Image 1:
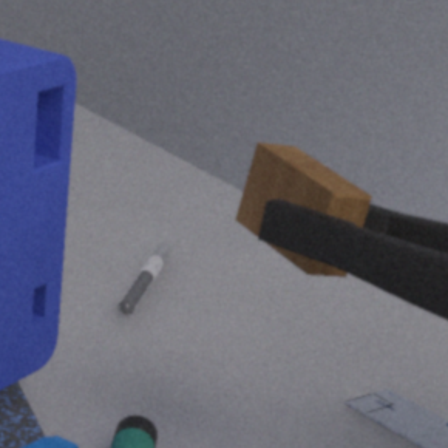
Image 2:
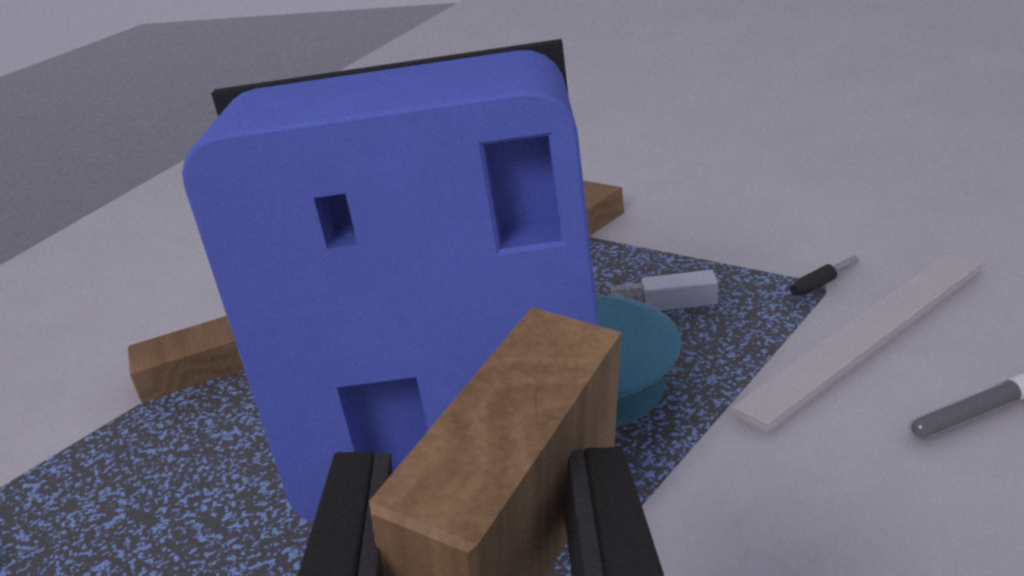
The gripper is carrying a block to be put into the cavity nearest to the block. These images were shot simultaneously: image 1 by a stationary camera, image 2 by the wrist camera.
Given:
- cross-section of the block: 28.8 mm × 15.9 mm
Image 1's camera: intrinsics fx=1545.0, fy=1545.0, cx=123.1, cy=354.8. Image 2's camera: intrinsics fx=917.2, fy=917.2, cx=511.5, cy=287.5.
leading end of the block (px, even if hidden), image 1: (263, 182)
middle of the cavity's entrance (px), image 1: (50, 128)
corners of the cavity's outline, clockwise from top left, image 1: (39, 93), (66, 86), (61, 161), (34, 170)
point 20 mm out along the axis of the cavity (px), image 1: (94, 140)
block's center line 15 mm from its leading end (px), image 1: (285, 197)
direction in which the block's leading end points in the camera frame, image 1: [-0.44, -0.45, 0.78]
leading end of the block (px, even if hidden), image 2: (576, 383)
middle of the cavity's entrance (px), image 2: (523, 195)
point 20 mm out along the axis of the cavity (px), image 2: (526, 227)
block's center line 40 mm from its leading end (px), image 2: (461, 550)
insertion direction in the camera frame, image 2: [-0.02, -0.47, 0.88]
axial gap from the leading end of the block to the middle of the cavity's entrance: 88.4 mm
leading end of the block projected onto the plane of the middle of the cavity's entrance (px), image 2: (547, 191)
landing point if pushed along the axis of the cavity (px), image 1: (60, 124)
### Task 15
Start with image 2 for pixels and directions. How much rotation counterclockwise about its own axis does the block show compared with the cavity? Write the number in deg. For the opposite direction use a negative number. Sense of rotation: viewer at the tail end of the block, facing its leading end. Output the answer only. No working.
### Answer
-8
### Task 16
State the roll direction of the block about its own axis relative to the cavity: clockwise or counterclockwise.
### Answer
clockwise
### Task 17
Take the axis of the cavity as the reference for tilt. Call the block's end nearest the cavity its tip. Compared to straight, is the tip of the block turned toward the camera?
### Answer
Yes
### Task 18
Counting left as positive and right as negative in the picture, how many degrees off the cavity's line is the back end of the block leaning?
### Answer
29°
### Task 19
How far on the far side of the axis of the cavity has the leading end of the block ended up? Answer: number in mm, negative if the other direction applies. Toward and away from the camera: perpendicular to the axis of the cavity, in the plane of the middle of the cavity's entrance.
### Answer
-0.3
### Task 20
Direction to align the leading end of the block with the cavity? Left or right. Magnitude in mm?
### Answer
left, 6.2 mm
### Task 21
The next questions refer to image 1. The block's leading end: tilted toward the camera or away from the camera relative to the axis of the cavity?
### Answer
away
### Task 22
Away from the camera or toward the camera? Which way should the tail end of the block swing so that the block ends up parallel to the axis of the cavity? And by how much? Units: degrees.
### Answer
away, 27°
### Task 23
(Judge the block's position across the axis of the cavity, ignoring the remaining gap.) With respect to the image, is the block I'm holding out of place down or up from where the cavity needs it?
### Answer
up
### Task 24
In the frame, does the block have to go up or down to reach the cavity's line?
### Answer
It has to go down in the frame.
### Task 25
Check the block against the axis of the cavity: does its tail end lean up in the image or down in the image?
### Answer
down
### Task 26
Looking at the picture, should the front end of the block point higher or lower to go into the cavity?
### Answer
lower
